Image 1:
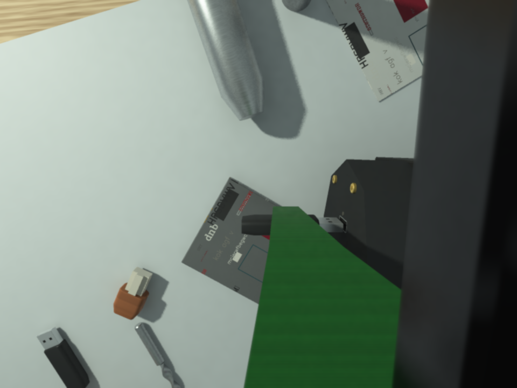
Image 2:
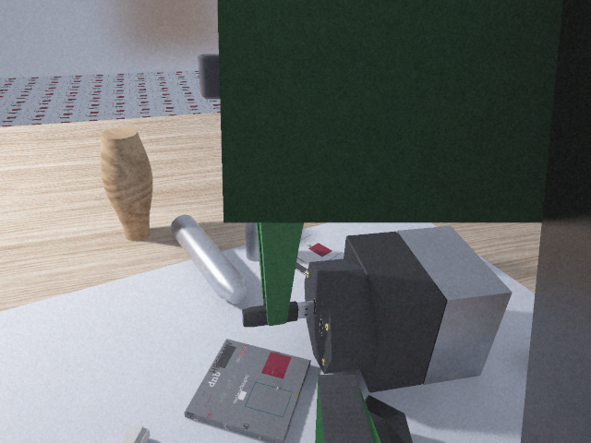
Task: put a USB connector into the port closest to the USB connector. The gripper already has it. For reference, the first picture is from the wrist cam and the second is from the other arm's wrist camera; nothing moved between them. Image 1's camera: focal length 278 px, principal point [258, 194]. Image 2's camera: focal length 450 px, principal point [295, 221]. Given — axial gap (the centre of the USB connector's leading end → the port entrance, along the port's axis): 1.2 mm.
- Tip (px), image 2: [313, 308]
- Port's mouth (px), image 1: [342, 223]
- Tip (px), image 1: [339, 224]
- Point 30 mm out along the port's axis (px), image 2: [273, 312]
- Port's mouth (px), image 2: [314, 307]
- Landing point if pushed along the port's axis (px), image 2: [314, 308]
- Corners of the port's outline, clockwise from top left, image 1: [339, 215], [346, 222], [345, 232], [338, 225]
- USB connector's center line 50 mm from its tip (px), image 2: [243, 318]
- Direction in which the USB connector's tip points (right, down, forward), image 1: [1.00, 0.00, 0.00]
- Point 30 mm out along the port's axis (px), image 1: [283, 221]
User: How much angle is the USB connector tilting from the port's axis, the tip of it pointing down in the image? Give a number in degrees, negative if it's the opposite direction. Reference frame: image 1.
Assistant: -2
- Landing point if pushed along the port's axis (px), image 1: [342, 224]
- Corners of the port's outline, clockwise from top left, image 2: [314, 297], [316, 302], [315, 316], [313, 311]
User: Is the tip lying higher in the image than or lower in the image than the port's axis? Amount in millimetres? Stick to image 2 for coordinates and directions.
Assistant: Lower, 1 mm
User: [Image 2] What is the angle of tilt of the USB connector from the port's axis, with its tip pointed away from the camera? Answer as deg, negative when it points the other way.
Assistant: 2
